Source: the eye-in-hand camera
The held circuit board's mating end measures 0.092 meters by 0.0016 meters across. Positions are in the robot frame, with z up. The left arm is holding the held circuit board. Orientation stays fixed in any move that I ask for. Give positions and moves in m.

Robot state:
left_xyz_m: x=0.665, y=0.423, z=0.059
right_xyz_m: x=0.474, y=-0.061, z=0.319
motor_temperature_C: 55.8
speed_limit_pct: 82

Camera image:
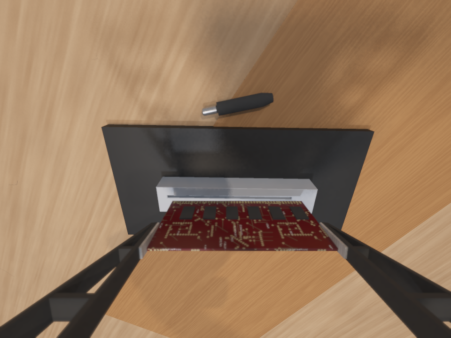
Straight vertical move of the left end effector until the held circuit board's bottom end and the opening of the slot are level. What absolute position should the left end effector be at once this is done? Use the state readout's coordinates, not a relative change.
x=0.665, y=0.423, z=0.053
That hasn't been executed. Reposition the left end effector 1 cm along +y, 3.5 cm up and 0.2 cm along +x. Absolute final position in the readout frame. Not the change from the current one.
x=0.667, y=0.433, z=0.094
